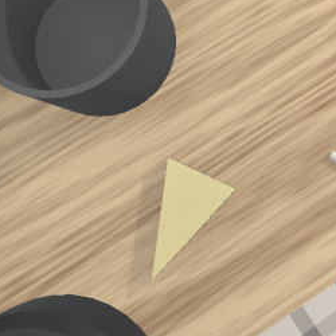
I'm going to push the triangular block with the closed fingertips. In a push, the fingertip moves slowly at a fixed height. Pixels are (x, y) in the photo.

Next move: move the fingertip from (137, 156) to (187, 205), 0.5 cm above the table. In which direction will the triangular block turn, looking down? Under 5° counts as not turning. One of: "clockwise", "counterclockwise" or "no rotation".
clockwise
